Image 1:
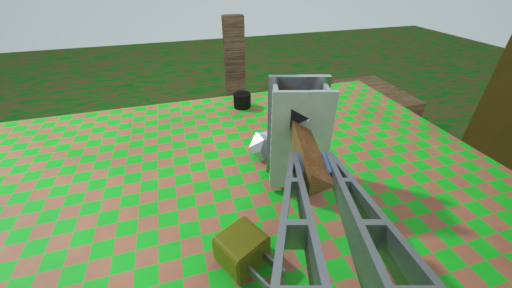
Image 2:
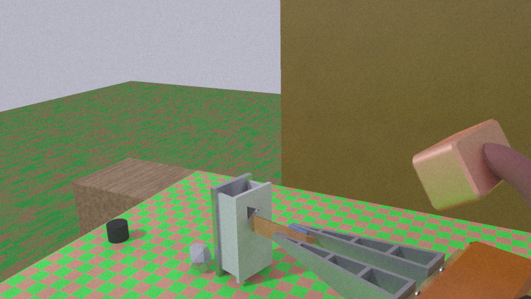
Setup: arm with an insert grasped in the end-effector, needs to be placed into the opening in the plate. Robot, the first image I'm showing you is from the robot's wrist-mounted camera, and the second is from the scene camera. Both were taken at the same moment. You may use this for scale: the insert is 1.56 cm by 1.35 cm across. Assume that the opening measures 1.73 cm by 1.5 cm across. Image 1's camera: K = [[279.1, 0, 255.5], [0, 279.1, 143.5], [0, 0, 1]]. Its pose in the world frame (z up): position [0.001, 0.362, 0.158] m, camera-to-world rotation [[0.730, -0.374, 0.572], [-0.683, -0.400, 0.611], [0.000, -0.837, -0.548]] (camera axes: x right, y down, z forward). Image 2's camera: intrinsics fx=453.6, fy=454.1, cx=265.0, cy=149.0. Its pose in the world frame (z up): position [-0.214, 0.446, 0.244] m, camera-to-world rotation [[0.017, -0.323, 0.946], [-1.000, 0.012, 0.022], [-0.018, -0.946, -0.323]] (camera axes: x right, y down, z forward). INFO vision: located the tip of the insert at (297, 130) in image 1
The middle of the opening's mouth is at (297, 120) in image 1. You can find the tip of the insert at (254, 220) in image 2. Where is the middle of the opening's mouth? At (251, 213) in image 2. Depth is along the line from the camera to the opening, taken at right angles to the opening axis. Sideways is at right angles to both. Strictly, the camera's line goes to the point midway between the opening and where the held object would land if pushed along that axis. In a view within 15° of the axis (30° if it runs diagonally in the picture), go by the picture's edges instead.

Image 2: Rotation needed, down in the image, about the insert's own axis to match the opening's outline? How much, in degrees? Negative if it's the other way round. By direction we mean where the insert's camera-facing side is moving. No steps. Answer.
0
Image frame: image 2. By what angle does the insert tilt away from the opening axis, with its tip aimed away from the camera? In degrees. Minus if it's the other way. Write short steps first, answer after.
Tip at (254, 220)
50 mm back along its center line: (301, 239)
If it were straight, that would be at (299, 240)
The difference has a component of 1.0 px away from the camera
At about 0.69 px/mm, that's 1.0 / 0.69 = 1.4 mm
Its rear end leans asin(1.4 / 50) = 2° that way, so its tip points towards the camera
Answer: -2
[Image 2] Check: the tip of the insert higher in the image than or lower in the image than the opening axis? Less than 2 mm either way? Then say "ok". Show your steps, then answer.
Tip at (254, 220), opening at (251, 213)
Gap along the axis ≈ 3.2 mm
Pushed straight in, it lands at (252, 219)
Its miss has a component of 5.4 px down in the image
Scale that way ≈ 1.17 px/mm
Offset = 5.4 / 1.17 = 4.6 mm
Answer: lower
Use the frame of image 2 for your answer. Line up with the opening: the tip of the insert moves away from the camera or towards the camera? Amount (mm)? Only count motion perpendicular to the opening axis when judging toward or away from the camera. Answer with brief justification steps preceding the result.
Image 2: tip at (254, 220), opening at (251, 213)
Image 1: tip at (297, 130), opening at (297, 120)
Let g be the gap along the axis, d the offset away from image 2's camera, and s the offset downward in image 2
s ≈ 4.7 mm
In image 2 it looks 4.8 mm out along the axis: 0.77 g + 0.64 d = 4.8
In image 1 it looks -1.7 mm across the axis (right is positive): 0.57 d - 0.82 s = -1.7
Solving: g = 3.1 mm, d = 3.8 mm
Answer: 3.8 mm towards
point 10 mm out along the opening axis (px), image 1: (299, 127)
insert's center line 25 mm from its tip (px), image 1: (305, 150)
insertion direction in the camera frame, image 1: [-0.02, -0.55, 0.84]
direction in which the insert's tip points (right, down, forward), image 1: [-0.06, -0.54, 0.84]
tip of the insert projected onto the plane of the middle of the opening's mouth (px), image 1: (297, 127)
